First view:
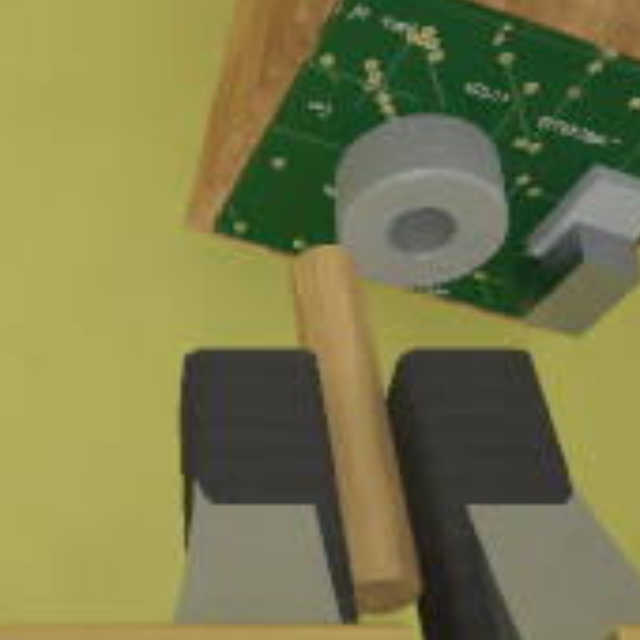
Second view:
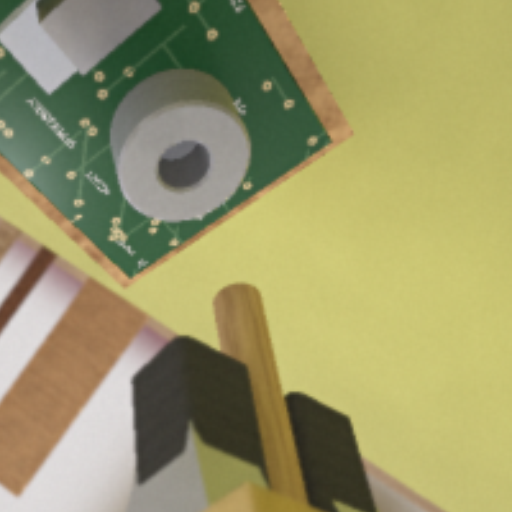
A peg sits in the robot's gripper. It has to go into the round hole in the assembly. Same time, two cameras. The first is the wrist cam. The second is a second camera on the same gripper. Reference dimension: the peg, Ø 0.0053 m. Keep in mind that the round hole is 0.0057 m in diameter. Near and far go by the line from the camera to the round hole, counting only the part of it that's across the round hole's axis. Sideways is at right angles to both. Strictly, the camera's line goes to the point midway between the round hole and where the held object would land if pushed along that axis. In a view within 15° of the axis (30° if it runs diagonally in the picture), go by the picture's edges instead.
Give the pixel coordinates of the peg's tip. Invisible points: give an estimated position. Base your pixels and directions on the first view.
[322, 266]
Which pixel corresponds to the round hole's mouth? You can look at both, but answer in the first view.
[422, 234]
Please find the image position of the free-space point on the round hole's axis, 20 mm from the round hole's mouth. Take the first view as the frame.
[444, 424]
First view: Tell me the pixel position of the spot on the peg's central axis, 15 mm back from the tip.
[348, 418]
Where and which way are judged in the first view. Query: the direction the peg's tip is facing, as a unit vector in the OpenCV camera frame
[0.00, -0.78, 0.63]
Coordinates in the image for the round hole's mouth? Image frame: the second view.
[184, 166]
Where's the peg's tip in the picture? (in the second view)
[236, 298]
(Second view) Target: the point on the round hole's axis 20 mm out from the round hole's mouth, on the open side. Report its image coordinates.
[226, 289]
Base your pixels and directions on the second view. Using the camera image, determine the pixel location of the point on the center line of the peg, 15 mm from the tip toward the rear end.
[256, 403]
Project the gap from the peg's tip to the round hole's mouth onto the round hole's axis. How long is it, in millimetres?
9.9 mm
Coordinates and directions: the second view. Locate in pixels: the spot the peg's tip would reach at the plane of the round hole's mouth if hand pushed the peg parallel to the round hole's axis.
[217, 242]
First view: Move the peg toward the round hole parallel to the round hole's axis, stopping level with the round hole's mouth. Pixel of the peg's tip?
[318, 177]
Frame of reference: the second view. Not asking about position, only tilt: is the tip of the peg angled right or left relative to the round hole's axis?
Right
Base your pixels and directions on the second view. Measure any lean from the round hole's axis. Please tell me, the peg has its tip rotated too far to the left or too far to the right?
Too far to the right.
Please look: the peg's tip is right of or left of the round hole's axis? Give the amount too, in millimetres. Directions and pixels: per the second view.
0.6 mm right
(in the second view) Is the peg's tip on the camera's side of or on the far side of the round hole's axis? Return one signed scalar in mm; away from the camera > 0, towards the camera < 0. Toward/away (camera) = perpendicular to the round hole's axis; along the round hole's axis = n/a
+11.5
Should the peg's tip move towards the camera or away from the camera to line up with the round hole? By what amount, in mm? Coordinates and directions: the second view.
11.5 mm towards
